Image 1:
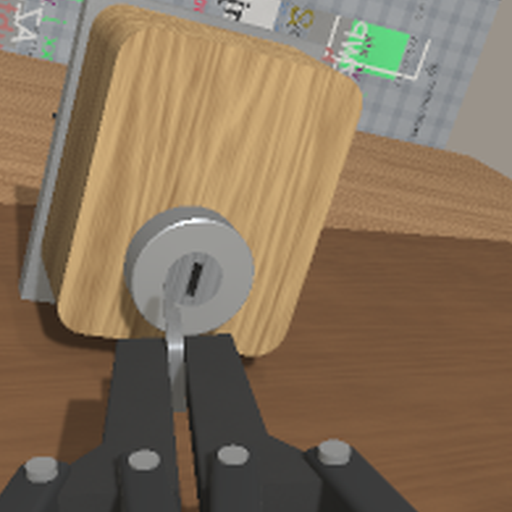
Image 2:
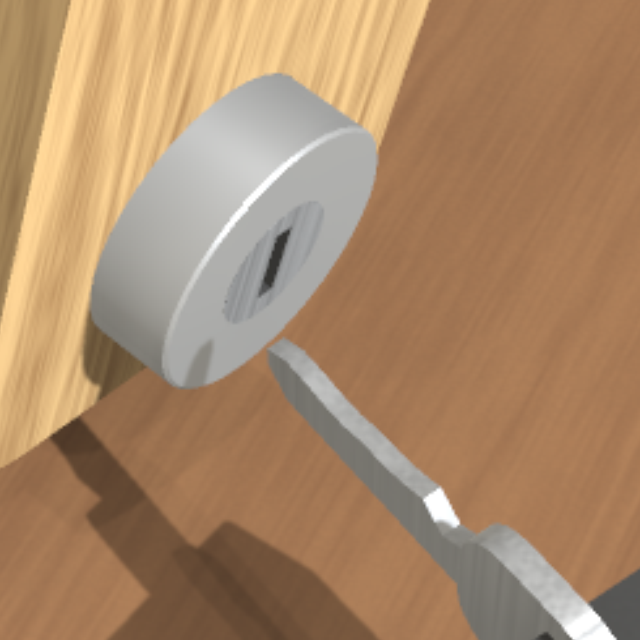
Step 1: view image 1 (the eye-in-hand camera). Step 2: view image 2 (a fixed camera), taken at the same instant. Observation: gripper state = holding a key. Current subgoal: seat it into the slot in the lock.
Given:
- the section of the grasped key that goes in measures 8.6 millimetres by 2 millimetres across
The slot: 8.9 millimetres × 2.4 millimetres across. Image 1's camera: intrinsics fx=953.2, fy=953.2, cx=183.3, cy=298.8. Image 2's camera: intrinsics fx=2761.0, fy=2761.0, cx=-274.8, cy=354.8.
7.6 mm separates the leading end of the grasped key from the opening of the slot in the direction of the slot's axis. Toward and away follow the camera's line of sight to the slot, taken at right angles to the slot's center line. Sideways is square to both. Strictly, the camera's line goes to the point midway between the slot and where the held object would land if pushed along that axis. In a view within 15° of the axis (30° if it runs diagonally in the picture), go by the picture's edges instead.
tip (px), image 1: [167, 287]
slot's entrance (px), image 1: [194, 279]
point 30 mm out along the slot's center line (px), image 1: [229, 335]
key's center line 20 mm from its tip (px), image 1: [171, 322]
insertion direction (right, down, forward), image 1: [-0.25, -0.42, 0.87]
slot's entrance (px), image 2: [274, 262]
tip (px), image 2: [275, 350]
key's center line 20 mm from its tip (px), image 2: [410, 495]
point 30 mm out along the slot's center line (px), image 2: [519, 444]
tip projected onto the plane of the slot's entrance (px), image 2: [215, 304]
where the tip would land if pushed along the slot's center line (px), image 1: [160, 274]

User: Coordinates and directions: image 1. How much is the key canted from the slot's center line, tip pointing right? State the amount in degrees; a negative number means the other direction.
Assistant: 9

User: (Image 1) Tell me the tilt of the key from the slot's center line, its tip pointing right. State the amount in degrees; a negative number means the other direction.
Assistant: 9

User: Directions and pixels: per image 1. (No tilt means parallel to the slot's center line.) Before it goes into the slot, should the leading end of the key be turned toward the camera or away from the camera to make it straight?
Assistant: toward

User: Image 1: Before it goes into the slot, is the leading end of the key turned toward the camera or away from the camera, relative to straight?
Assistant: away

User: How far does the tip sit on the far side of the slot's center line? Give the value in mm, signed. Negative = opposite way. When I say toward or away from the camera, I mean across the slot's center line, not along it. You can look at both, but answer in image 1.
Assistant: -6

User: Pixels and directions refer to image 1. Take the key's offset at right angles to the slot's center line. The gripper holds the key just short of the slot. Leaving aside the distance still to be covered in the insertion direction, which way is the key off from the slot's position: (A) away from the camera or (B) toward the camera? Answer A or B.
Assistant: B

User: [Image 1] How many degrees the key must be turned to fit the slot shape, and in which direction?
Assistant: 17° clockwise

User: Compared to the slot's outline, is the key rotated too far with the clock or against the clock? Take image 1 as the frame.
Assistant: against

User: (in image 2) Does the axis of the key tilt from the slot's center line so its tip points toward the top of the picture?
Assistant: yes

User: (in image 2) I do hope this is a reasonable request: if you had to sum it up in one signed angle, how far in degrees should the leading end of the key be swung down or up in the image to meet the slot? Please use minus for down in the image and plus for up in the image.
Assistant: -9°
